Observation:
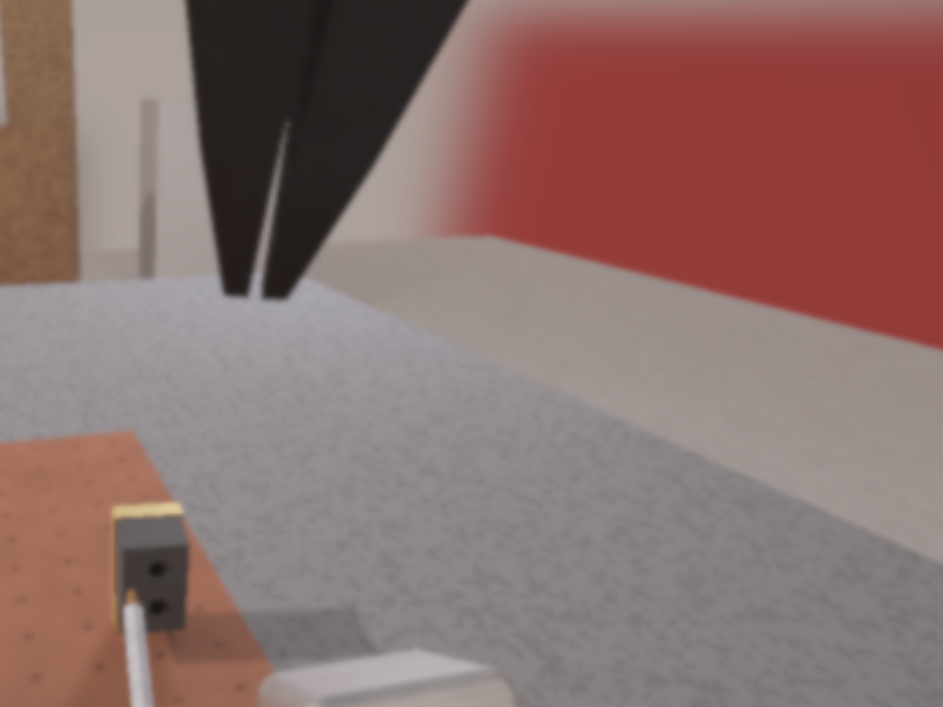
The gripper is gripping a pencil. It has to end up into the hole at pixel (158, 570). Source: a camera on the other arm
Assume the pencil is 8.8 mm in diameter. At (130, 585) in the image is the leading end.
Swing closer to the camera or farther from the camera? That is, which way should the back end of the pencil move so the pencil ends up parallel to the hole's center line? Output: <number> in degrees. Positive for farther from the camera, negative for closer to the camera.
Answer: -7.6
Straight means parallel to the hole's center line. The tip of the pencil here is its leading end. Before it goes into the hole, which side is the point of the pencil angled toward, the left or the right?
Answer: It's angled toward the right.
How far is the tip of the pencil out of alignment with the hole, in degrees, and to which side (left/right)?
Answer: 4.1 degrees, right
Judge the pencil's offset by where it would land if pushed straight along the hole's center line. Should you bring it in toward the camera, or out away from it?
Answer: Out away from it
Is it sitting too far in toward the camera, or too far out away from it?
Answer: Too far in toward the camera
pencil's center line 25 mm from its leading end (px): (134, 626)
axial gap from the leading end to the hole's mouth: 12.4 mm
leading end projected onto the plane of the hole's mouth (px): (127, 569)
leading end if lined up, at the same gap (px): (162, 586)
